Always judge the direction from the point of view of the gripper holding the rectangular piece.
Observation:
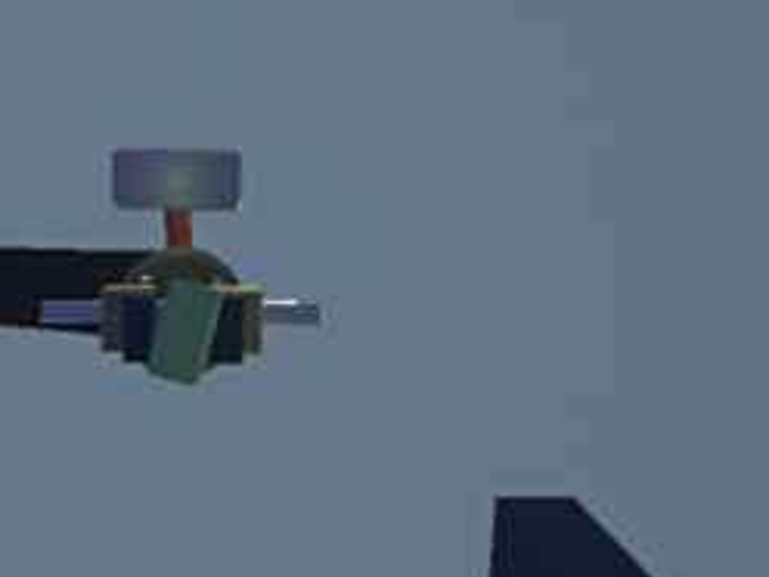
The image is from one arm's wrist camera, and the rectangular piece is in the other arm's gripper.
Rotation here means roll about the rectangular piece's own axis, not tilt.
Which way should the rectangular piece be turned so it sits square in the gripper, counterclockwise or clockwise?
Clockwise
